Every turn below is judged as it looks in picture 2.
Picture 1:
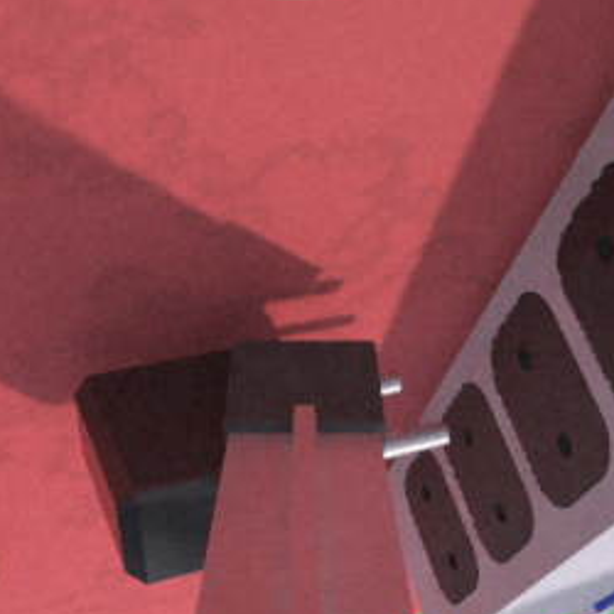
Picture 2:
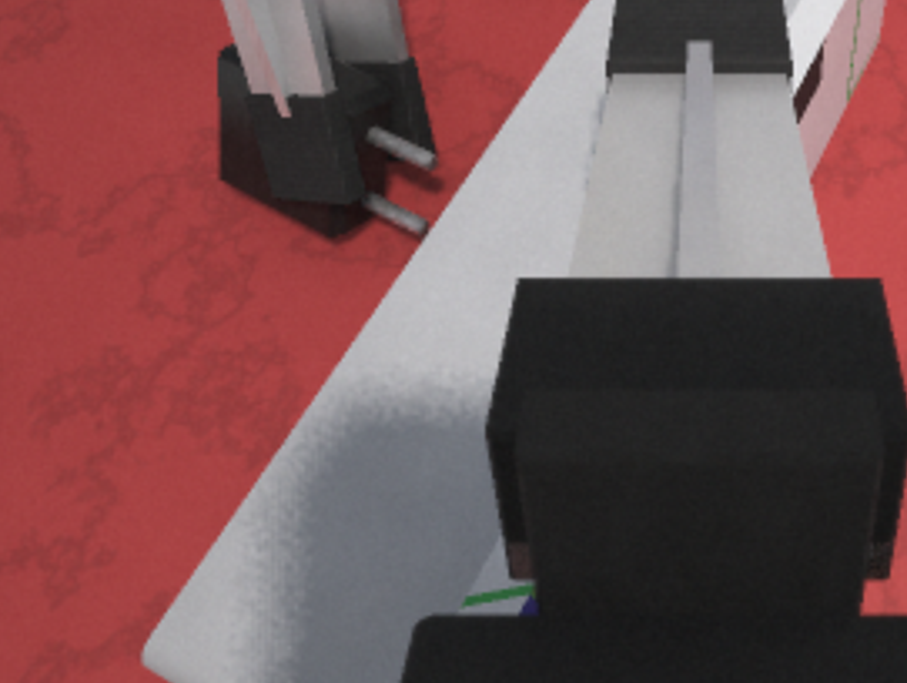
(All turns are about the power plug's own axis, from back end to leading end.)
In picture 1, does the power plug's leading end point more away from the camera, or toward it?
away
